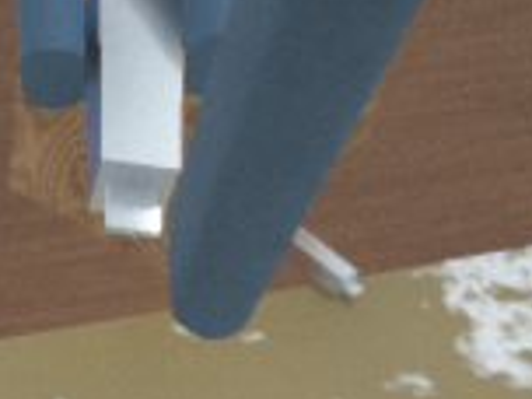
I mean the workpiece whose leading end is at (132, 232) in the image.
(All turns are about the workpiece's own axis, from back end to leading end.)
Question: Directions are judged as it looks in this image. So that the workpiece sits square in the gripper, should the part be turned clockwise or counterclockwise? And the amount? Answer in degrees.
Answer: 14° counterclockwise
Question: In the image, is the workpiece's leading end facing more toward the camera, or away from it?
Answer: Toward
